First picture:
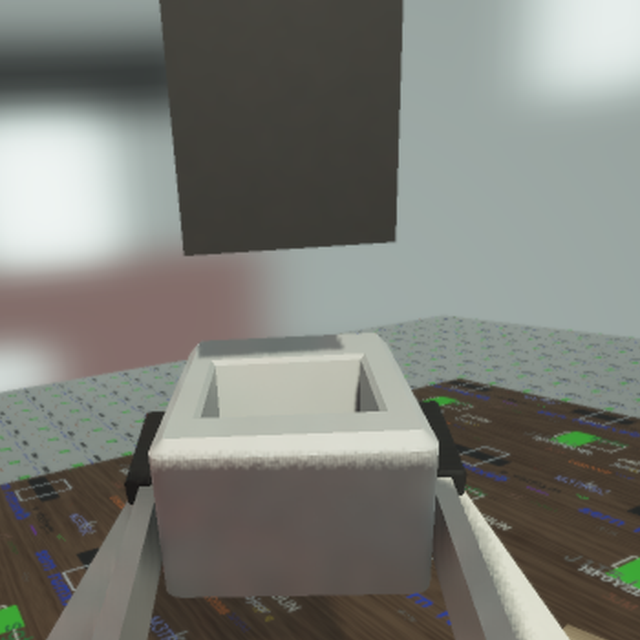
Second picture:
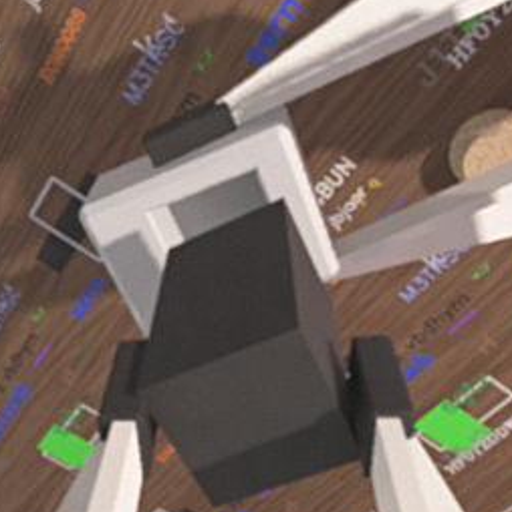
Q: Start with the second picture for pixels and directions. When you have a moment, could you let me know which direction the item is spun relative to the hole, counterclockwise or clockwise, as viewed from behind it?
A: Counterclockwise

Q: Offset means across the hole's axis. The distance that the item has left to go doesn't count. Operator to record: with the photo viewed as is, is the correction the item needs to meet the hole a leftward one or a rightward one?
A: Leftward

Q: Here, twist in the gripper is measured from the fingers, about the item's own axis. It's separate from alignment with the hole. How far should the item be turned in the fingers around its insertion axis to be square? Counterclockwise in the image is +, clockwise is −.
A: -24°

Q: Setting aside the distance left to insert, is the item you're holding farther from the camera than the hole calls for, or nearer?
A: Nearer
